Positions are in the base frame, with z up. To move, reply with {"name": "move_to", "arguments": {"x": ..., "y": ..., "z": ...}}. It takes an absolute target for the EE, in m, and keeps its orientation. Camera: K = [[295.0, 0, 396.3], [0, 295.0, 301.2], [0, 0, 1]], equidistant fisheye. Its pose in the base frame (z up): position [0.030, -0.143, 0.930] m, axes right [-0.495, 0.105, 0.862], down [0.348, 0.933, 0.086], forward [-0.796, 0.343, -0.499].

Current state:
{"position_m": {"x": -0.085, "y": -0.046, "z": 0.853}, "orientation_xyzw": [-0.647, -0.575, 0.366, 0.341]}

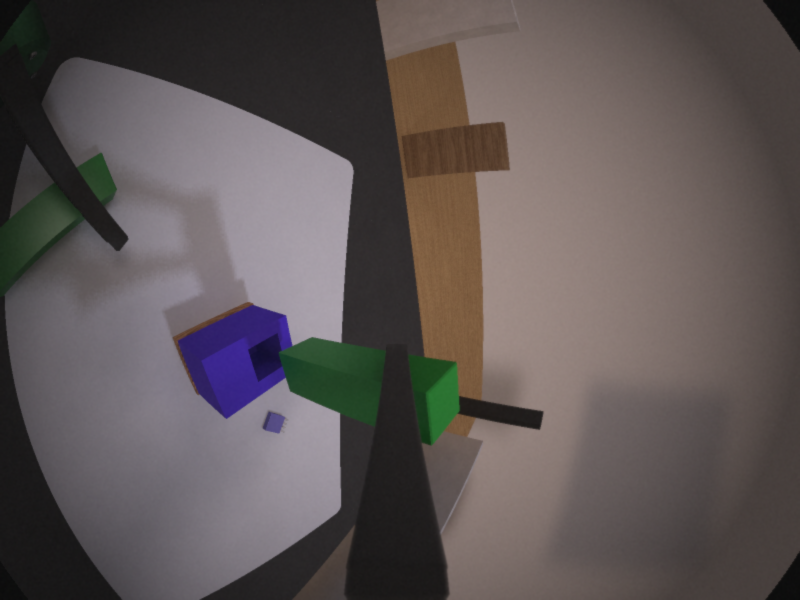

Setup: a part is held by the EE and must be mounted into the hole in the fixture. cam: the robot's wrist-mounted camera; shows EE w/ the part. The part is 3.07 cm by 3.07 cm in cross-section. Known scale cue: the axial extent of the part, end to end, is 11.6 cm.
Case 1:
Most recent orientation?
[-0.647, -0.575, 0.366, 0.341]
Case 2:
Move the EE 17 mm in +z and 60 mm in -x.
{"name": "move_to", "arguments": {"x": -0.145, "y": -0.046, "z": 0.870}}
